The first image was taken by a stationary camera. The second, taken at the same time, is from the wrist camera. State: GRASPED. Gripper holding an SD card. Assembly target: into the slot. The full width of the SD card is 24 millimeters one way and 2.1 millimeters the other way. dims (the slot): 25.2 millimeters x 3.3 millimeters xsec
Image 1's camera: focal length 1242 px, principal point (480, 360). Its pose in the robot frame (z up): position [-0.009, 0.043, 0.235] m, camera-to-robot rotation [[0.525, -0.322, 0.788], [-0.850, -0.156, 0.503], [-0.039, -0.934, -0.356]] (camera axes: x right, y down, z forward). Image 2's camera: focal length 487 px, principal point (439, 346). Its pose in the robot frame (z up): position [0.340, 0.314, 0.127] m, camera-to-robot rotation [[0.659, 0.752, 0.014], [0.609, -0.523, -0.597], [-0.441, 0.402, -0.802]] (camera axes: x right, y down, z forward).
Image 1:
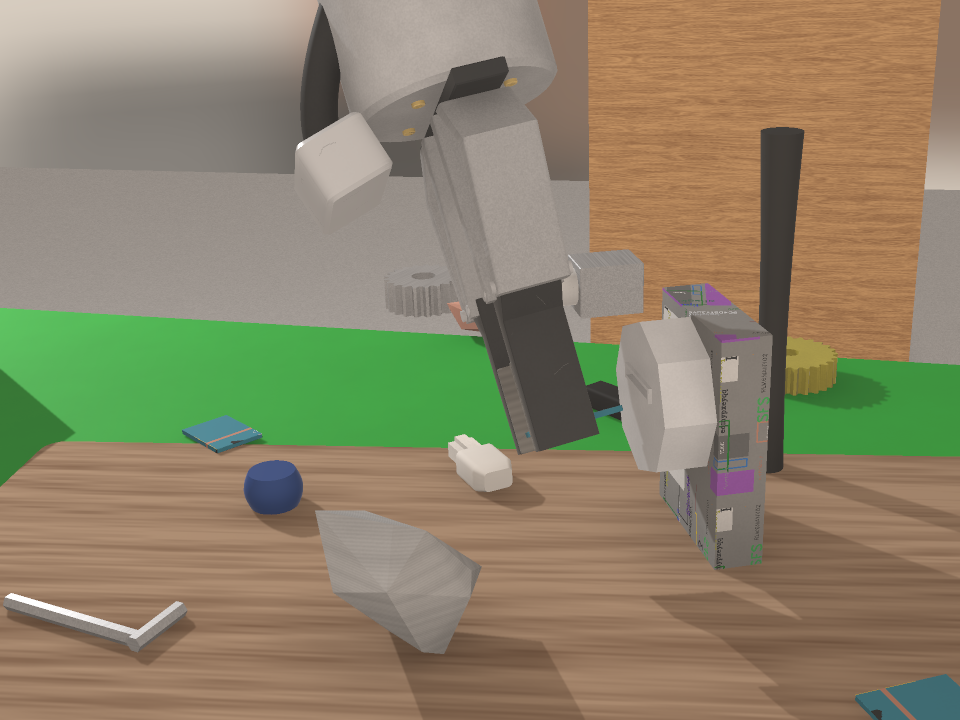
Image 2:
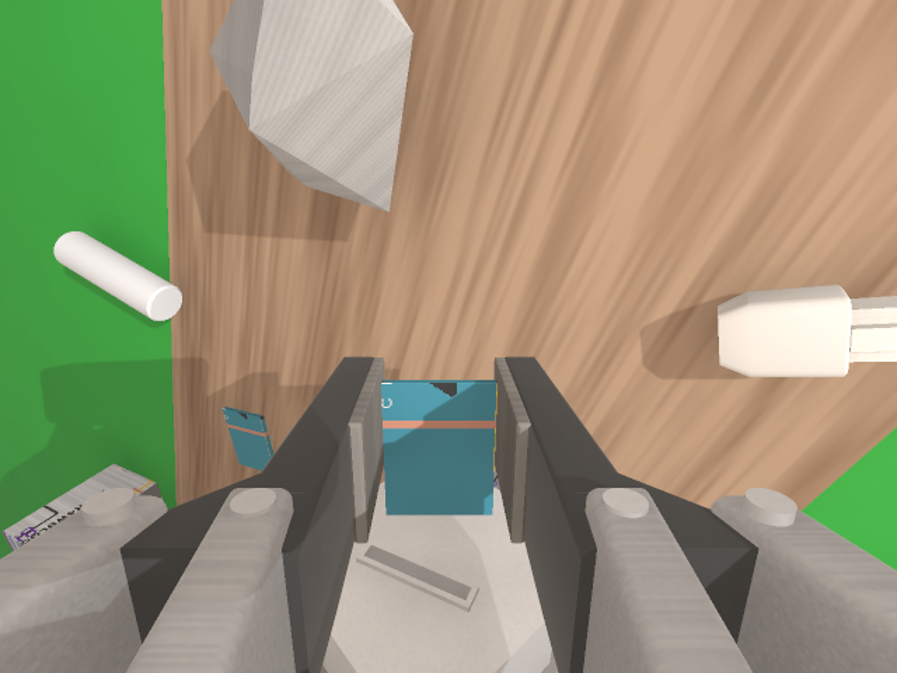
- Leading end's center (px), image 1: (614, 409)
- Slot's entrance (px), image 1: (636, 382)
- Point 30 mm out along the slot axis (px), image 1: (556, 391)
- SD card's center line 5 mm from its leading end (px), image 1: (601, 413)
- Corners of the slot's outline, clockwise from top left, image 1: (626, 366), (647, 391), (647, 399), (626, 374)
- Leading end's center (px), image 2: (439, 513)
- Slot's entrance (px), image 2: (415, 570)
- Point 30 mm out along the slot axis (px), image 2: (412, 463)
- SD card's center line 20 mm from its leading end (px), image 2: (439, 433)
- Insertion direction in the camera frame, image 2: [0.00, 0.89, 0.45]
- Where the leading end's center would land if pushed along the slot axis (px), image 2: (439, 539)
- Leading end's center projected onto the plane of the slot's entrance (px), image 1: (635, 407)
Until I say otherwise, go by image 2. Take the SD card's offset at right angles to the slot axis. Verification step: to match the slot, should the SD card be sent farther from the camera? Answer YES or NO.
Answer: NO
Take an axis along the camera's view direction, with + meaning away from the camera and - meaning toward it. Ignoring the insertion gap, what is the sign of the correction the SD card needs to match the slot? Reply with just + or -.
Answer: -
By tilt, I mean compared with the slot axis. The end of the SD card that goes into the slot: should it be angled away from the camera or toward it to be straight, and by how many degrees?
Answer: Away from the camera, 10°
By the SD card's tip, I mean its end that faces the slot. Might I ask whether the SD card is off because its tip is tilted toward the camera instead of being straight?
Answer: Yes
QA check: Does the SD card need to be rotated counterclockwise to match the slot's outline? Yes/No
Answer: No
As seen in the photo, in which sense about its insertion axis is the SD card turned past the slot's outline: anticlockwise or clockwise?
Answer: anticlockwise
